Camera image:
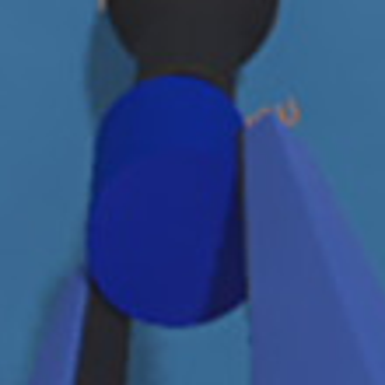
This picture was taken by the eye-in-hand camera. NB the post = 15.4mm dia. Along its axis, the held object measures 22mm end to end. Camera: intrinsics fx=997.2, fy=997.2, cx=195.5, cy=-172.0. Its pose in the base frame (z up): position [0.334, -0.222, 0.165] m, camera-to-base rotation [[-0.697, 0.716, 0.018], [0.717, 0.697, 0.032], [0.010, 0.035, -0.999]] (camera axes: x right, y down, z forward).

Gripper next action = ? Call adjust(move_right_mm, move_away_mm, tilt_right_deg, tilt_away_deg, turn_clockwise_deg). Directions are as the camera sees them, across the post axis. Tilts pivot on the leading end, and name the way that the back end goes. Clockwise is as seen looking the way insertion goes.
adjust(1.0, 0.8, -5, 8, 0)
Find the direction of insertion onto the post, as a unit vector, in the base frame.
[-0.18, -0.12, -0.98]
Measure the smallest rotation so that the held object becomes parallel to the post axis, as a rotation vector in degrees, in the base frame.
[-2, 9, -1]
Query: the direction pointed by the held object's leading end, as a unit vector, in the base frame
[-0.02, -0.09, -1.00]
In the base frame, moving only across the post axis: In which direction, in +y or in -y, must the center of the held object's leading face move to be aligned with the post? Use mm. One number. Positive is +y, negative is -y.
1.3
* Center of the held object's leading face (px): (172,151)
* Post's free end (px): (182,115)
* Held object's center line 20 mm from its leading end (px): (179,228)
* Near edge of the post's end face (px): (186,66)
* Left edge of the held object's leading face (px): (93,147)
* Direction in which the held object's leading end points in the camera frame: [-0.06, -0.11, 0.99]
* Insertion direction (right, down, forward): [0.03, -0.25, 0.97]
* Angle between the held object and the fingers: 9°
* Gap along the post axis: 10.5 mm
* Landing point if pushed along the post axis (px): (175,110)
